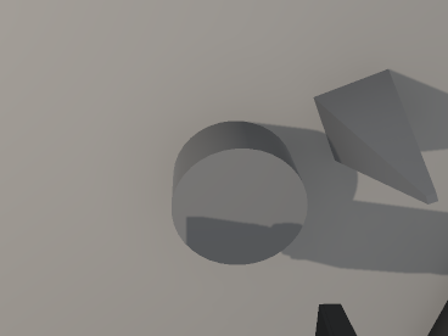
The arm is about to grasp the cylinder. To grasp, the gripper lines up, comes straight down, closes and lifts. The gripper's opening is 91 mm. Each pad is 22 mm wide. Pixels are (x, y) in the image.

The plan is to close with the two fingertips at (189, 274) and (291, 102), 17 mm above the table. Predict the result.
It's held firmly, and lifts cleanly.
